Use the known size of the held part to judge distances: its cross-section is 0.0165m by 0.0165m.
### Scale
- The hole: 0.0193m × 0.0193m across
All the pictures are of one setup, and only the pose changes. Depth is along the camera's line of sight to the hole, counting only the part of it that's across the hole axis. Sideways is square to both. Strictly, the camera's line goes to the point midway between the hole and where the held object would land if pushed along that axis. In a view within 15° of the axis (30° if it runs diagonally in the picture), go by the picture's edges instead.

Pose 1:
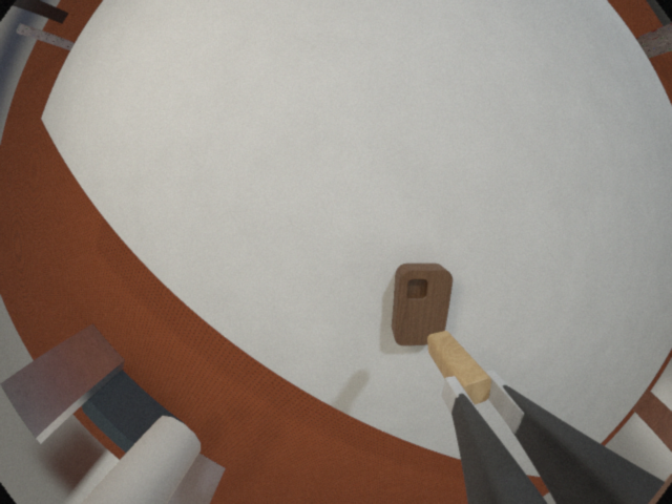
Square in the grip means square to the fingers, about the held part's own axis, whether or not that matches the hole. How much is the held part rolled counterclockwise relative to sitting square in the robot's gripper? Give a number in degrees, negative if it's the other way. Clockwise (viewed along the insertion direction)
10

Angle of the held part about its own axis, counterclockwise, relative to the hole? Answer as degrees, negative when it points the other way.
10

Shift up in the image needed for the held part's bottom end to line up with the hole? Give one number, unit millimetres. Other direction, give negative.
13.4

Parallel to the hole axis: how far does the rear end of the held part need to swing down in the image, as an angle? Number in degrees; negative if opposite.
7
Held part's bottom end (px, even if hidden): (438, 342)
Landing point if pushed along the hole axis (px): (416, 302)
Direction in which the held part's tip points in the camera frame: [0.05, -0.09, 0.99]

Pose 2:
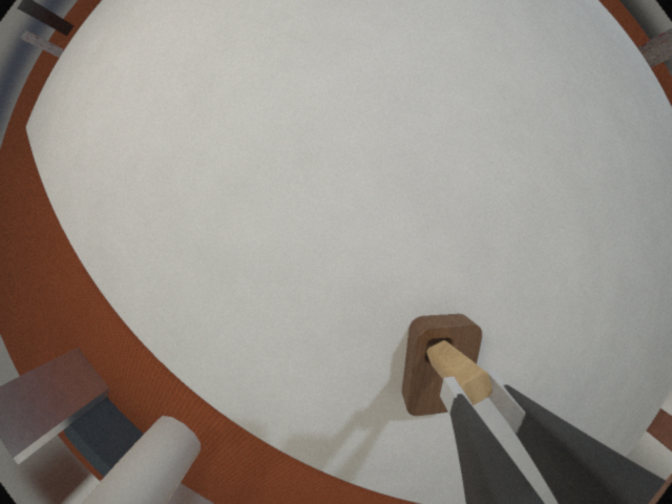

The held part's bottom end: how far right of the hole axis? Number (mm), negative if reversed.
-1.0

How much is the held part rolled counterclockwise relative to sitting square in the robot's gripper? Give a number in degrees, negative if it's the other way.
24

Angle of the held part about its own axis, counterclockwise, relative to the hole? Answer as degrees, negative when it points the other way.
25

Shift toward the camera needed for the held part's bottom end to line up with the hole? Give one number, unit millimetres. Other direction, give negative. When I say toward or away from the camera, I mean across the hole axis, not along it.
1.4

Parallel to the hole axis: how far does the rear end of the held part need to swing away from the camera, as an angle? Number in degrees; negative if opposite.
9
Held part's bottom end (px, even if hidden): (439, 353)
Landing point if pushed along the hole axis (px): (438, 352)
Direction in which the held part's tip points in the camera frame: [0.08, 0.08, 0.99]

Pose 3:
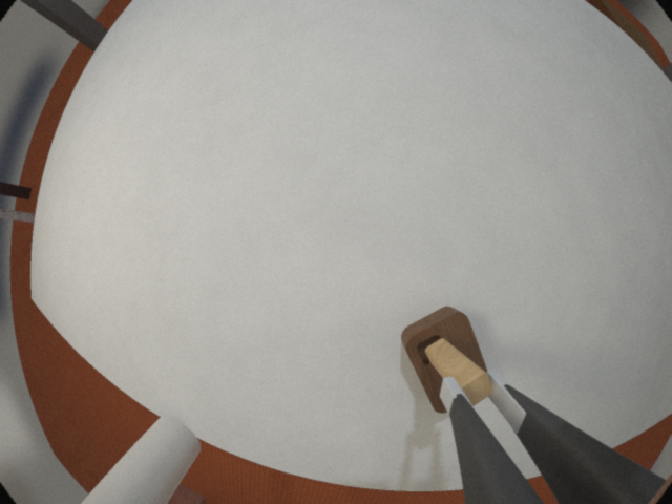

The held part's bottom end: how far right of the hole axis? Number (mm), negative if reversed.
1.7

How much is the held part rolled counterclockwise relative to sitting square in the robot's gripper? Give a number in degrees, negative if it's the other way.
31

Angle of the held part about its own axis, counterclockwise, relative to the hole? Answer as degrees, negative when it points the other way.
3

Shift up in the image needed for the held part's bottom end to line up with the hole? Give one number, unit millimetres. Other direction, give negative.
-2.3

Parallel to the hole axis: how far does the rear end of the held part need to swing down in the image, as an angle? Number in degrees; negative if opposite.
1
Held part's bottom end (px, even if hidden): (438, 351)
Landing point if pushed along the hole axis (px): (434, 347)
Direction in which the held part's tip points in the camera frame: [0.06, 0.05, 1.00]

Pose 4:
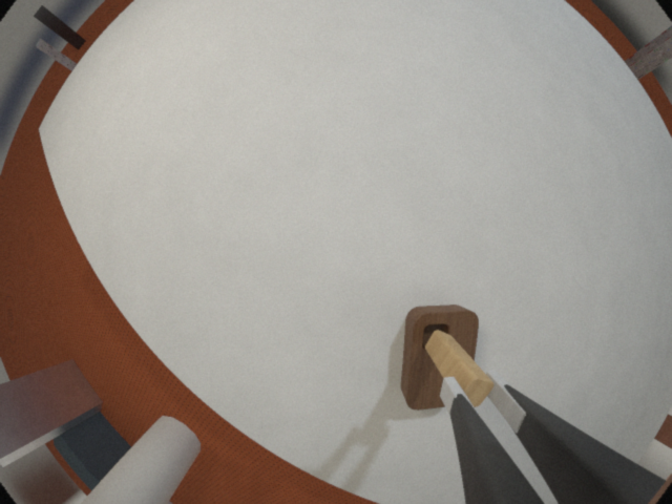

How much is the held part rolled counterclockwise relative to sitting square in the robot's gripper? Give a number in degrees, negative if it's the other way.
-25

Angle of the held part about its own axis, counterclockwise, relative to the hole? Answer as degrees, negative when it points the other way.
-25

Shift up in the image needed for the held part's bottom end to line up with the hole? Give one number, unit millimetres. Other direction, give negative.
2.1

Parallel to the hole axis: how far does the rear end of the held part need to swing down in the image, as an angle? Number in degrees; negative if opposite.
-6
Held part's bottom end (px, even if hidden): (438, 342)
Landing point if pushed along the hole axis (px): (436, 340)
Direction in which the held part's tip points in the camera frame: [0.05, -0.09, 0.99]

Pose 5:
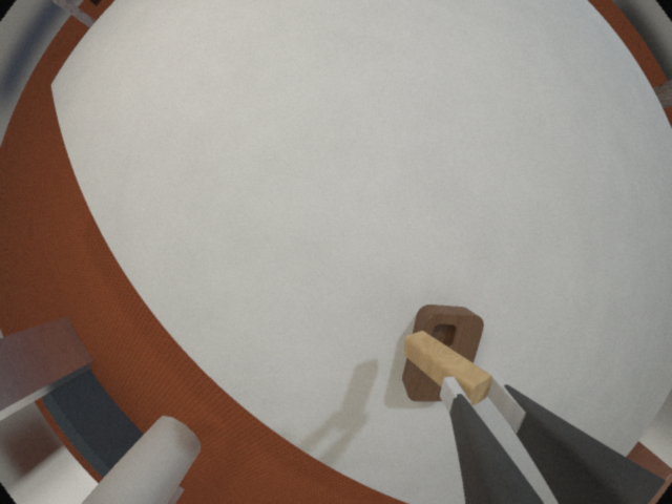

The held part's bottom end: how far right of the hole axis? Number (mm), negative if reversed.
-29.4

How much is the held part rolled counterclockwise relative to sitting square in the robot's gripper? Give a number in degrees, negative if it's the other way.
5

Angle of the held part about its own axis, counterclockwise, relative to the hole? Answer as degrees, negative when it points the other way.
13

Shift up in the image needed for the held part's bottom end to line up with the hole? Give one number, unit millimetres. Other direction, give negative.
-4.8

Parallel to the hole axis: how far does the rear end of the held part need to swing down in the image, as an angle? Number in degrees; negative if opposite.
-4
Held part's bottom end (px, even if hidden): (414, 343)
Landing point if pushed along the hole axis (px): (408, 333)
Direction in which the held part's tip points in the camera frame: [-0.30, -0.13, 0.94]

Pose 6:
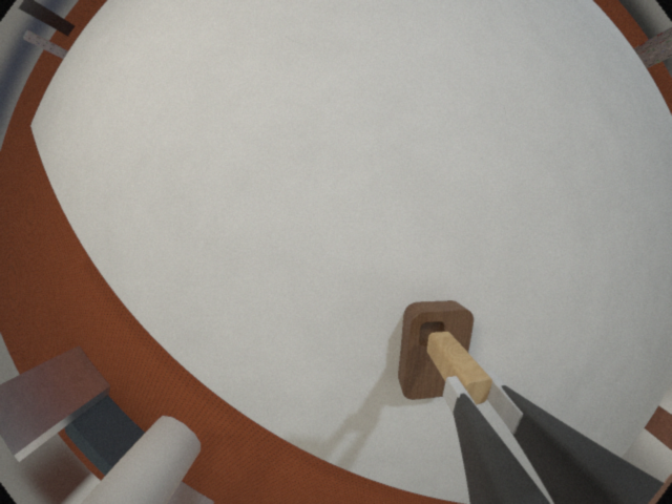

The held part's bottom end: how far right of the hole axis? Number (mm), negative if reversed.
0.0

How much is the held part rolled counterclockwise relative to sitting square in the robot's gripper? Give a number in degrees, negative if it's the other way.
0

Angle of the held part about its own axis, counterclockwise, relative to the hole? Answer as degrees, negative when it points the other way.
0

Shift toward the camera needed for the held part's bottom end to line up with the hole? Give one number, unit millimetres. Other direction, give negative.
0.0

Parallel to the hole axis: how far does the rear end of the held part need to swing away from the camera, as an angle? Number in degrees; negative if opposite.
0
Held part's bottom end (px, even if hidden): (438, 342)
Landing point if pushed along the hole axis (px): (432, 334)
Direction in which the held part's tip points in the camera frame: [0.05, -0.09, 0.99]

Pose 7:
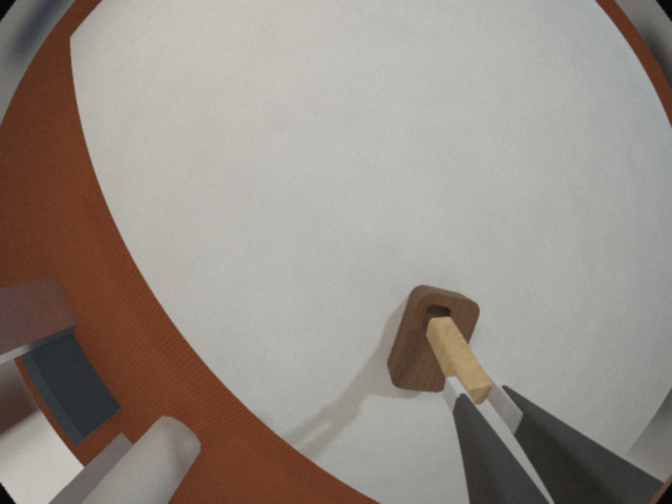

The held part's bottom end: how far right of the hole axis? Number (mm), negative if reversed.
-2.7

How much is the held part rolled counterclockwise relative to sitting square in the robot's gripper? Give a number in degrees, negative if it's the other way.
0

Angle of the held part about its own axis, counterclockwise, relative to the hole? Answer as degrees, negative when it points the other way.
14

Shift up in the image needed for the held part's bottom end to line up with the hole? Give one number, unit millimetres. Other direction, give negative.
1.6

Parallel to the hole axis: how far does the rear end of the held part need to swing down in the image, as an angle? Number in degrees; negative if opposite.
-14
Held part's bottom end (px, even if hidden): (438, 327)
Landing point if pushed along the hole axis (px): (433, 321)
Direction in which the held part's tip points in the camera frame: [0.00, -0.33, 0.94]

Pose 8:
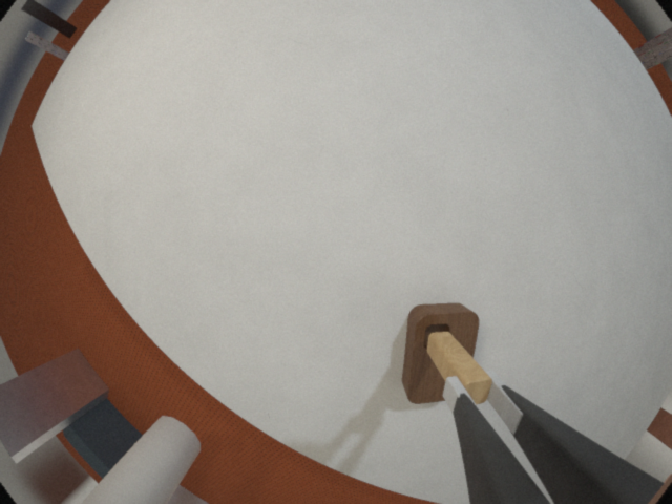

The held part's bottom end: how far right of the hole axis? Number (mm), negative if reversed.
-1.9

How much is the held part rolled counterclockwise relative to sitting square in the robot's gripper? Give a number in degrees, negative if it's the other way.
0

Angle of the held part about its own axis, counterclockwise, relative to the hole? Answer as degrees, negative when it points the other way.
0

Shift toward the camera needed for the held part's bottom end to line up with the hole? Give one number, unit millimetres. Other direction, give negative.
-2.1

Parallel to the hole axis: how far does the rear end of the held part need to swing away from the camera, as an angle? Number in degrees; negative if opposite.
-1
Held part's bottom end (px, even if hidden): (438, 342)
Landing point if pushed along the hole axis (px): (434, 336)
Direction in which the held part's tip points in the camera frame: [0.05, -0.09, 0.99]
